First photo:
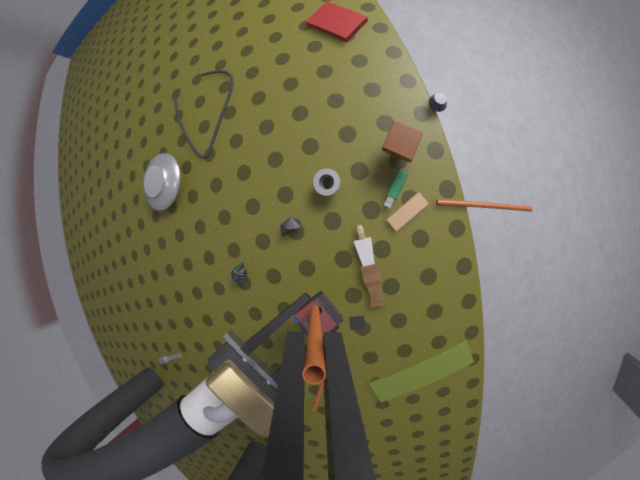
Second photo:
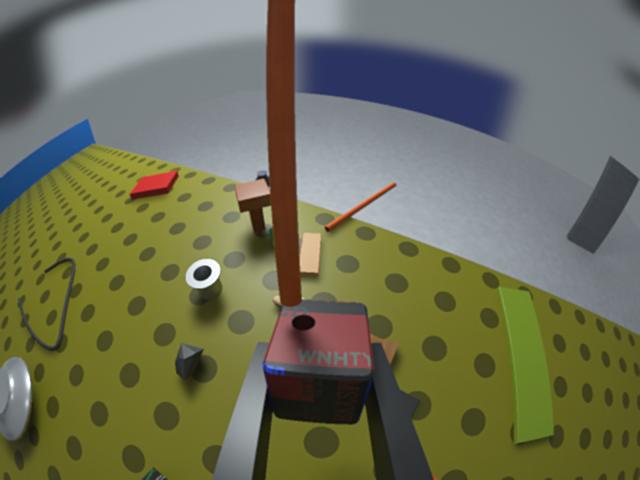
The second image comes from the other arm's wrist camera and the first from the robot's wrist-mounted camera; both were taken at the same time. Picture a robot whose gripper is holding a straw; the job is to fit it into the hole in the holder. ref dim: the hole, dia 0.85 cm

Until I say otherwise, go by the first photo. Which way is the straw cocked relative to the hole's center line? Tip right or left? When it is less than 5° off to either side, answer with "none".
none

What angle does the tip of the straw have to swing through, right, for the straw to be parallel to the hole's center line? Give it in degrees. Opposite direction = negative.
-1.7

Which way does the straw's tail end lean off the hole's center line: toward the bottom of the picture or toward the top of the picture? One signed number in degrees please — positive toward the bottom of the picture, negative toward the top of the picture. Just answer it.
-0.7

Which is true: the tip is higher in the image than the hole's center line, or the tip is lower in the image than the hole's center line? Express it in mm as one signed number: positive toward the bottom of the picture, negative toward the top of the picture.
-3.2
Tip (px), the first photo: (314, 308)
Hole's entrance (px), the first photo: (317, 310)
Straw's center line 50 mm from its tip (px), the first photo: (314, 319)
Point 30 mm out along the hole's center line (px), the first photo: (318, 316)
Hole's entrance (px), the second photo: (303, 322)
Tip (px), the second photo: (290, 300)
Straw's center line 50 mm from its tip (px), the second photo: (281, 139)
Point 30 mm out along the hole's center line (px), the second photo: (302, 243)
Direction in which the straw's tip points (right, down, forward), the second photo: [0.01, 0.92, 0.40]
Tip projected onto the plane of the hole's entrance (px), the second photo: (292, 321)
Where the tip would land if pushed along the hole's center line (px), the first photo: (314, 307)
